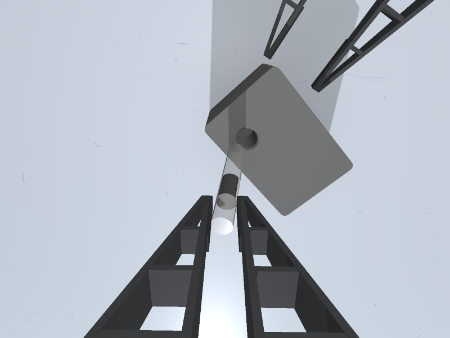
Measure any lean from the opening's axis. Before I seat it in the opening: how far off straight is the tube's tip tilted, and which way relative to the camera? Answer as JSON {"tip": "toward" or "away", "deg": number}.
{"tip": "toward", "deg": 11}
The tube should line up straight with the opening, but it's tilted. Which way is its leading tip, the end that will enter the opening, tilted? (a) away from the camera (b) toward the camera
b
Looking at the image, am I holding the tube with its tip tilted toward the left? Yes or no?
No
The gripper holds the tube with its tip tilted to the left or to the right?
The tip is tilted to the right.
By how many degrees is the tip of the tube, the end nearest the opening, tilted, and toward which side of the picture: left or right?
9° to the right
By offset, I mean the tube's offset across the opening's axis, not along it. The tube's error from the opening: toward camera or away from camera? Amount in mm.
Away from camera, 4.3 mm.
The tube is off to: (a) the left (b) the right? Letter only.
a
